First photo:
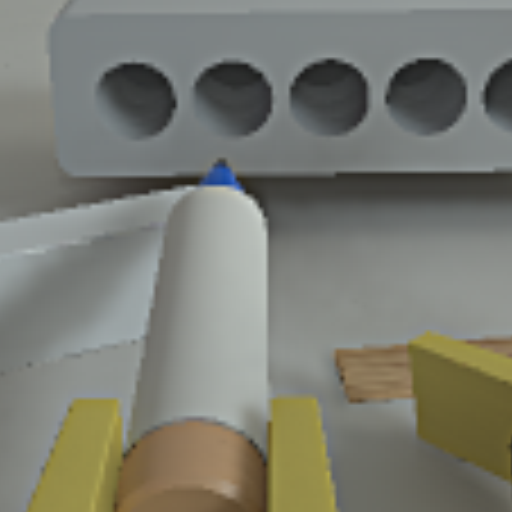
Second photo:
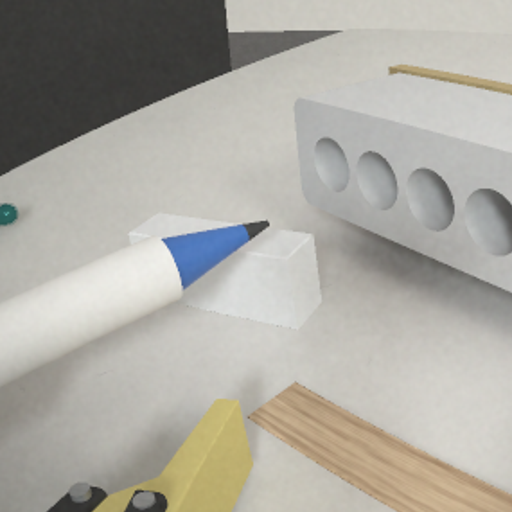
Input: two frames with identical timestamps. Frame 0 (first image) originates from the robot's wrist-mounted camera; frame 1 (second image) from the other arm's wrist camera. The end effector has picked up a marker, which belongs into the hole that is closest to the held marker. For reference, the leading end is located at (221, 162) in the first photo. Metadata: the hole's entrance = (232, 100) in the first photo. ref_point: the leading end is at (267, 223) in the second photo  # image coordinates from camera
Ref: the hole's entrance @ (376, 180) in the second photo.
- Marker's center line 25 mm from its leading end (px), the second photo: (194, 254)
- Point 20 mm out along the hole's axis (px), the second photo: (328, 199)
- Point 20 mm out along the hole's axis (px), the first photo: (229, 127)
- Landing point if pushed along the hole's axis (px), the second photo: (374, 180)

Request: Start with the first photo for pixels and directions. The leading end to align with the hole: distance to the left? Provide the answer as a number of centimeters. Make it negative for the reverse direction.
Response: -0.09

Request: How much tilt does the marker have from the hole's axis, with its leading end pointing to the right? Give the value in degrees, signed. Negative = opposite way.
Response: -1
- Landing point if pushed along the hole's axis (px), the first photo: (228, 100)
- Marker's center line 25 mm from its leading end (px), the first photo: (217, 211)
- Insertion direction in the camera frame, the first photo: [-0.01, -0.33, 0.94]
